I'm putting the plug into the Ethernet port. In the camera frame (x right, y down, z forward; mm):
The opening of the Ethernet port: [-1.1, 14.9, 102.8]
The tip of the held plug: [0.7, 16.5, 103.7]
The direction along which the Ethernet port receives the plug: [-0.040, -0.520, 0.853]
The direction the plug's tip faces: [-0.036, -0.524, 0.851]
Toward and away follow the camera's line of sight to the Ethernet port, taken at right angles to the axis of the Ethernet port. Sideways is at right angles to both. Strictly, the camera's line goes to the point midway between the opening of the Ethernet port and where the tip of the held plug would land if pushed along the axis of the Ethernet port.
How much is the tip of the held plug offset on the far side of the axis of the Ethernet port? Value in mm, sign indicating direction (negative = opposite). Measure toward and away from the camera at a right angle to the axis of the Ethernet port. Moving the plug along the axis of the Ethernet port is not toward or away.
+2
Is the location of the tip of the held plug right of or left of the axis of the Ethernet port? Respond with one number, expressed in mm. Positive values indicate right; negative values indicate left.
+2
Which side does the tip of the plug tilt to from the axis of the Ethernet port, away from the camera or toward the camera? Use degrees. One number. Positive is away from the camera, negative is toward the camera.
0
